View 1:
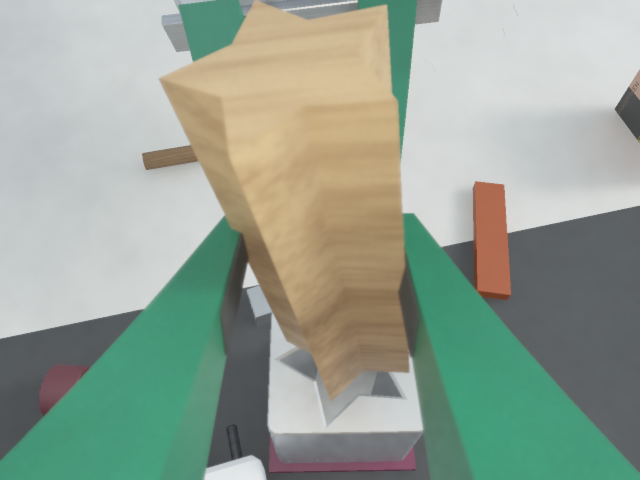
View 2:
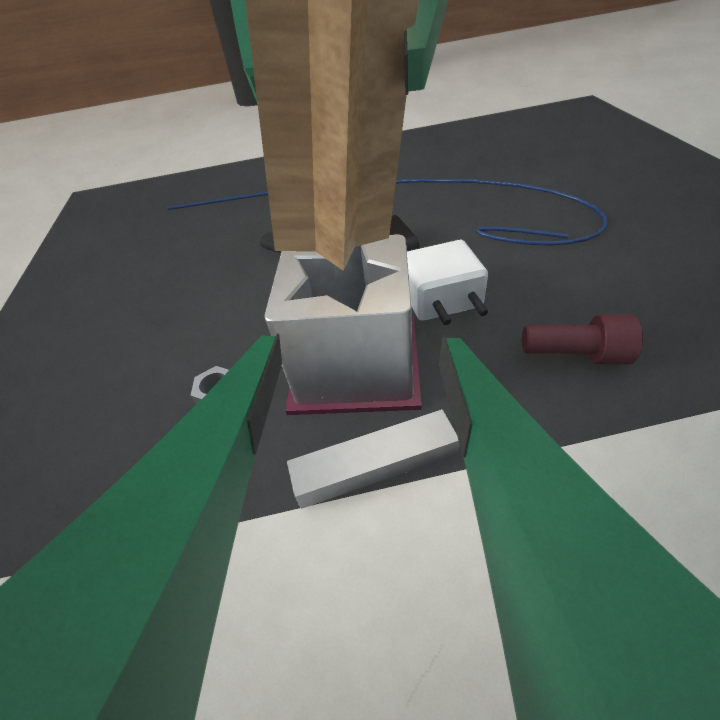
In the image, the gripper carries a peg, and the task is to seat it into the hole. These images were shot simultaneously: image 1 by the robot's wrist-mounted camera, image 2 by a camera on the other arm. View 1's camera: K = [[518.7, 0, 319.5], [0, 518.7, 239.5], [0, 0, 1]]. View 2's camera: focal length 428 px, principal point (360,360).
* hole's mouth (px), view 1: (345,358)
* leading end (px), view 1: (351,337)
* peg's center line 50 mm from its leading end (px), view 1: (331,254)
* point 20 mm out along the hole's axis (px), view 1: (347,336)
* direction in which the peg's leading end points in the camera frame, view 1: [0.15, 0.58, 0.80]
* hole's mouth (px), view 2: (340,273)
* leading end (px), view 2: (329,233)
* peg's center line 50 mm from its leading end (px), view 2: (329,80)
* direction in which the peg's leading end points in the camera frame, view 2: [-0.05, 0.64, 0.77]
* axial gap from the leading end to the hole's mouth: 18.4 mm
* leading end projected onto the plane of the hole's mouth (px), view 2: (336,274)
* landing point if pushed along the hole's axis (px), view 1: (348,357)
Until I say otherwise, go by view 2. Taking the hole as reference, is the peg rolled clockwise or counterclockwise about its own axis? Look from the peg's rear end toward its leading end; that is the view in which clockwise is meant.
clockwise
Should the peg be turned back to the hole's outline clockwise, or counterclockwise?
counterclockwise
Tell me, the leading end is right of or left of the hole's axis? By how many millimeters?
left, 1.4 mm
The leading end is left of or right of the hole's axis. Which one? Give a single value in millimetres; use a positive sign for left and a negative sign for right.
1.4
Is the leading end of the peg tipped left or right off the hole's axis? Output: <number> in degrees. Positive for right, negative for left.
-9
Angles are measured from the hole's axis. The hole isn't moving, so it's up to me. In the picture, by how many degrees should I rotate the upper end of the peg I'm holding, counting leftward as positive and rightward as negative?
9°
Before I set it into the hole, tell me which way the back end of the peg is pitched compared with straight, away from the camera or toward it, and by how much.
Toward the camera by 4°
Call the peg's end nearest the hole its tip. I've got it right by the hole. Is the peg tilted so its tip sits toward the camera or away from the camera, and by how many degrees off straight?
Tip away from the camera, 4°
